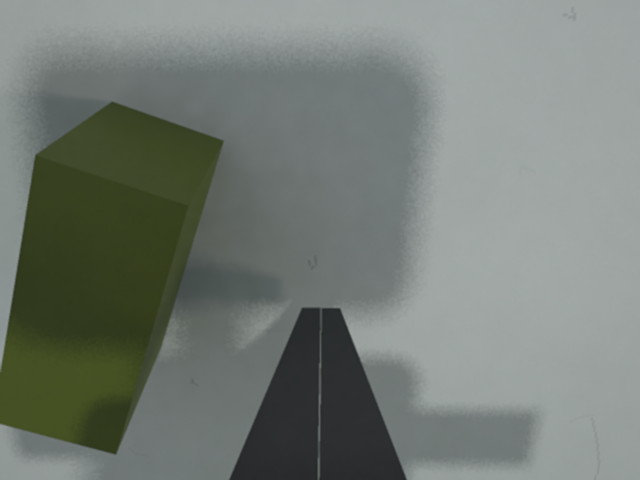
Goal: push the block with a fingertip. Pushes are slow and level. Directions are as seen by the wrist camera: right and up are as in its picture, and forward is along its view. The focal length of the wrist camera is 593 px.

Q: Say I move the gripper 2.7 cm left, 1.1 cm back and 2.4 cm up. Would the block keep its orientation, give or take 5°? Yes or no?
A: No

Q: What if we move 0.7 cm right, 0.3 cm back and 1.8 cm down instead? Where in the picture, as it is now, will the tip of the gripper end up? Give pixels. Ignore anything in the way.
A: [356, 412]
